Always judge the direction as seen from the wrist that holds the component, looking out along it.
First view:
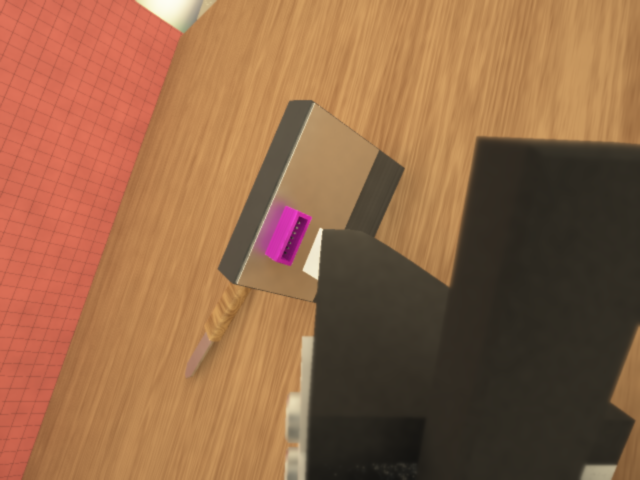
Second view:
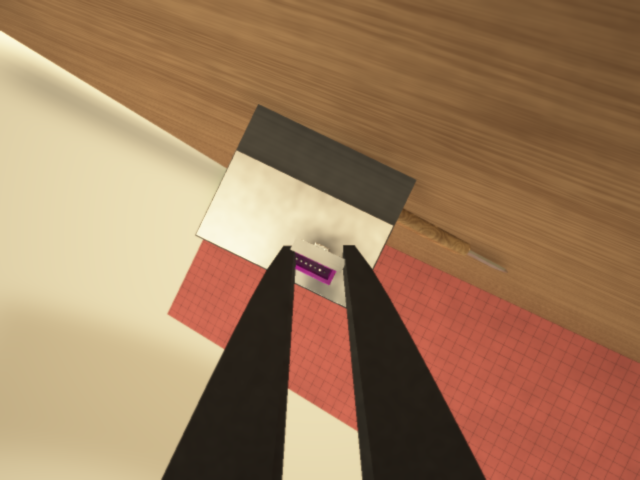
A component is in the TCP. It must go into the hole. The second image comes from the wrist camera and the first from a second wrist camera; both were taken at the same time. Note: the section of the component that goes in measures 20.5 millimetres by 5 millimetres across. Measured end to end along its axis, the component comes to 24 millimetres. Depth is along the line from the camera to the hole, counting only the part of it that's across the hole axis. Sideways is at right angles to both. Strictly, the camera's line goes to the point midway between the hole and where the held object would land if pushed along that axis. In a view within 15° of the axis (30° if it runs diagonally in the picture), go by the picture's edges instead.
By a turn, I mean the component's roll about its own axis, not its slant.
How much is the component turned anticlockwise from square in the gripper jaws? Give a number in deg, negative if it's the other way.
-25.6
